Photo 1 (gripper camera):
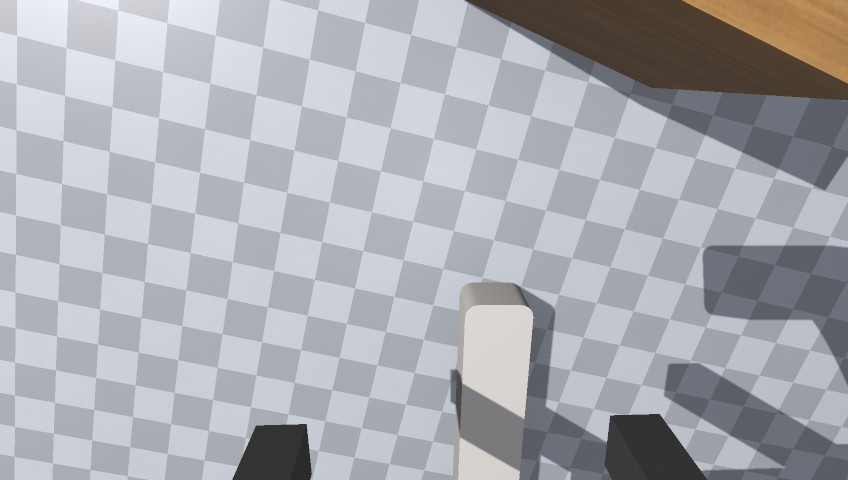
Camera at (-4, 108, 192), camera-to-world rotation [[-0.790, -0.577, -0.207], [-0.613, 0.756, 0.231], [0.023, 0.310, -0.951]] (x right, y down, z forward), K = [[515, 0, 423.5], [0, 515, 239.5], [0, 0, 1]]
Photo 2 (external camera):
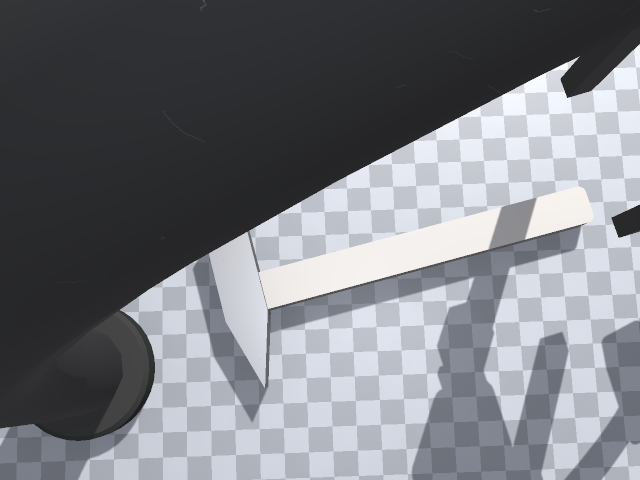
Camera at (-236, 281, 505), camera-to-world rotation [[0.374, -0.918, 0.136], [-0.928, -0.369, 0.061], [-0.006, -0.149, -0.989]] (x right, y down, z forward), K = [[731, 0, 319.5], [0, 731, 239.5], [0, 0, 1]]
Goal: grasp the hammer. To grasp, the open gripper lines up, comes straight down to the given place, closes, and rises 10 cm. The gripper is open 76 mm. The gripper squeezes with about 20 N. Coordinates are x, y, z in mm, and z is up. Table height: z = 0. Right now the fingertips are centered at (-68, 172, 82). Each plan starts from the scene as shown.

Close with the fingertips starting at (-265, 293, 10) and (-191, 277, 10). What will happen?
A finger hits the hammer on the way in.

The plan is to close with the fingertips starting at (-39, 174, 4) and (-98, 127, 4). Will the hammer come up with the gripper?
No.
